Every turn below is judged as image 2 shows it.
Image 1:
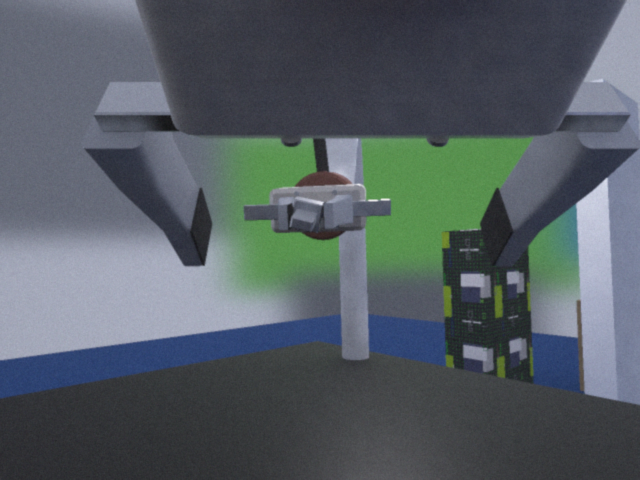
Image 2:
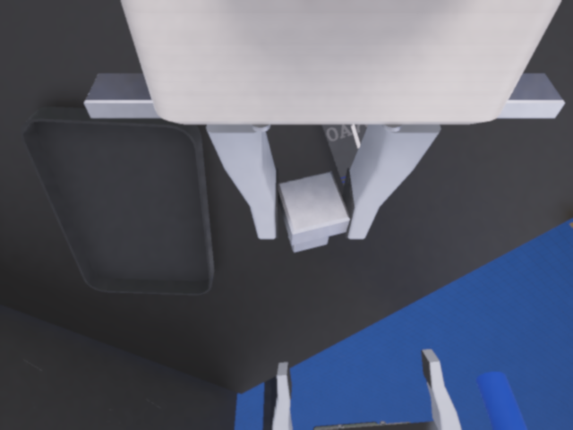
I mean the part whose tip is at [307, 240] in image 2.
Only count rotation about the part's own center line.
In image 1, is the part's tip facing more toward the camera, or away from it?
Toward
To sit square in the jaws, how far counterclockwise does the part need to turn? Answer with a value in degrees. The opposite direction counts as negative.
-15
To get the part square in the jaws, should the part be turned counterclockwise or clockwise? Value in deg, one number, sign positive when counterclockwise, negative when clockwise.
-15
